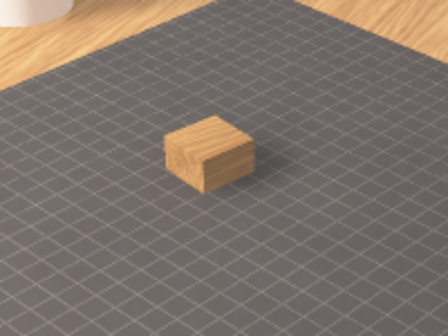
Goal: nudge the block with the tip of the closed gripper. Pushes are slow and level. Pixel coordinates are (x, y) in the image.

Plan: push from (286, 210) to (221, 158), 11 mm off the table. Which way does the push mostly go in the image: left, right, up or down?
left

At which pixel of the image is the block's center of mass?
(209, 153)

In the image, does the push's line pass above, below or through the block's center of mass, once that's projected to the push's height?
Through it

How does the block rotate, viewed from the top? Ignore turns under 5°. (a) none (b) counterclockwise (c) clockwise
a
